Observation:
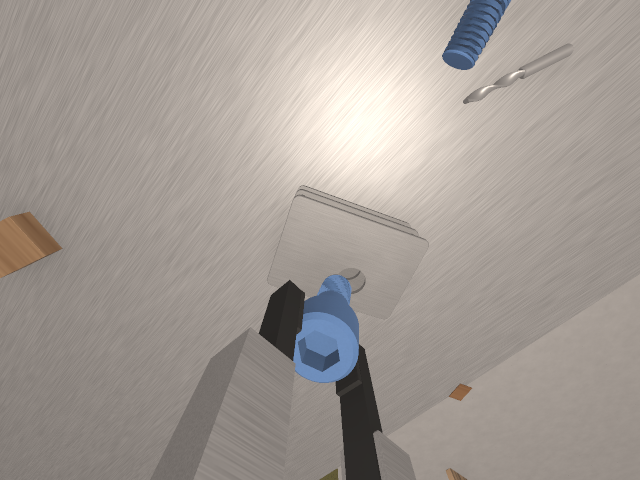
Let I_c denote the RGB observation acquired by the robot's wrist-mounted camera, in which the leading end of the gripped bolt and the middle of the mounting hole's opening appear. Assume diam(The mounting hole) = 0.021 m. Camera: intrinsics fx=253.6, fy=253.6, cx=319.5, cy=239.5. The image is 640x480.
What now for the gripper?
Swing the gripped bolt's tail end 7° right and 13° away from the camera, pivoting on its leading end. Move the gripped bolt 10.1 mm right and 1.8 mm away from the camera. Then slide it straight in.
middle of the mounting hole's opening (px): x=350, y=281
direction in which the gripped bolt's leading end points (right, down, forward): [0.16, -0.17, 0.97]
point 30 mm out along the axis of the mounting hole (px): x=356, y=307
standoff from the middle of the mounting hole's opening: 8.9 mm
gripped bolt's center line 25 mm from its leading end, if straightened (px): x=339, y=312
